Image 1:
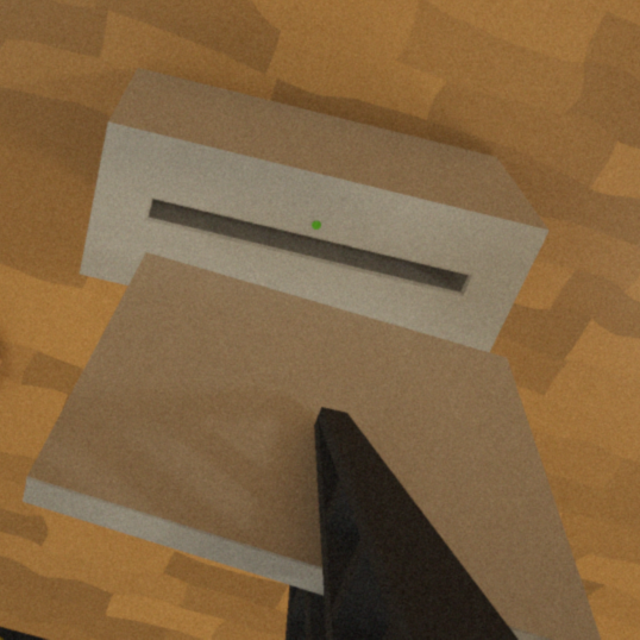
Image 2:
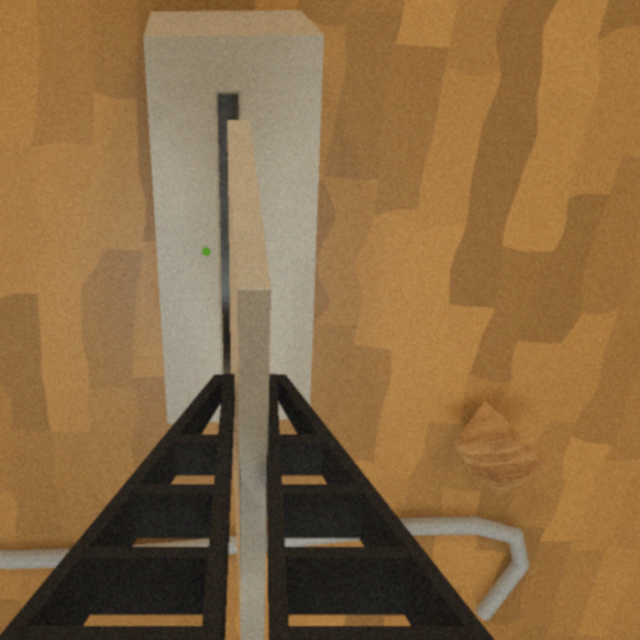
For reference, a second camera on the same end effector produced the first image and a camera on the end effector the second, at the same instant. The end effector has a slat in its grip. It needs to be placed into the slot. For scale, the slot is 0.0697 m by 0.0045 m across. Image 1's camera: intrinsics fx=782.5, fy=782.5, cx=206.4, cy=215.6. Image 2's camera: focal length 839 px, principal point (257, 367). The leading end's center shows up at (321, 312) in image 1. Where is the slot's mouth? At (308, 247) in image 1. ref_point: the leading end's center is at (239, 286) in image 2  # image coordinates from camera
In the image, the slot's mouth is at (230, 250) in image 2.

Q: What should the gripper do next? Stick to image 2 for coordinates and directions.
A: Swing the slat's rear end 6° closer to the camera, pivoting on its leading end. Move the slat 1.0 mm left and 1.4 mm farther from the camera. Then slide it straight in.
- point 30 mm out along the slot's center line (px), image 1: (317, 326)
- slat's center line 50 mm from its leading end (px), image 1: (310, 507)
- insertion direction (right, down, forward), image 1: [0.07, -0.44, 0.90]
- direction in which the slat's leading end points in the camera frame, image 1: [0.16, -0.39, 0.91]
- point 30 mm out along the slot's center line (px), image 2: (237, 306)
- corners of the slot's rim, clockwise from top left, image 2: (217, 94), (238, 94), (241, 380), (223, 381)
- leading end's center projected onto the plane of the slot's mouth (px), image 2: (234, 244)
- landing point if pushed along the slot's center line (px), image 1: (314, 252)
